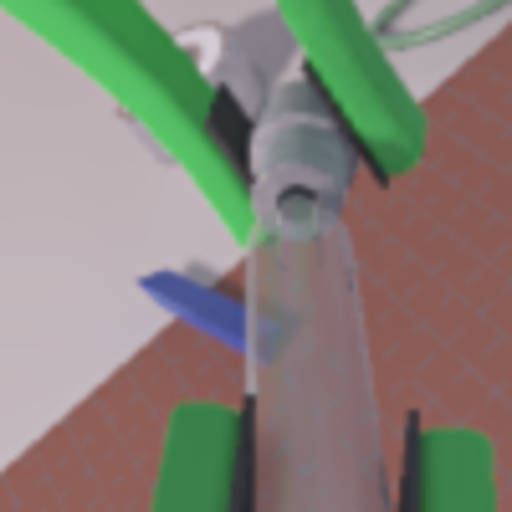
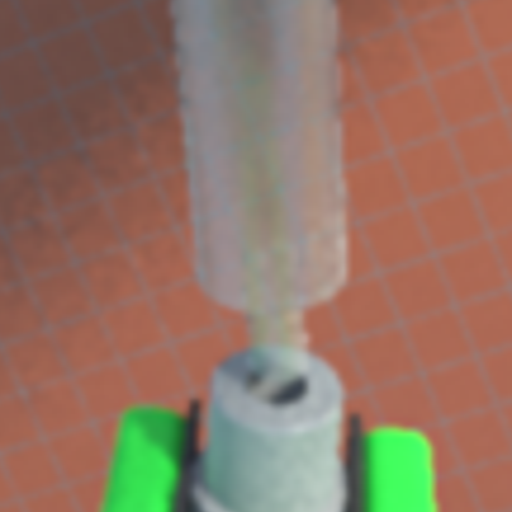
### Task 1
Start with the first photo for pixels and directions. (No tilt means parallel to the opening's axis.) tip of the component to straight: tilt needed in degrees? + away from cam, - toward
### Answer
-3°
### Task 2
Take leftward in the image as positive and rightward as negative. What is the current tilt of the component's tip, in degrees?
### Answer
6°
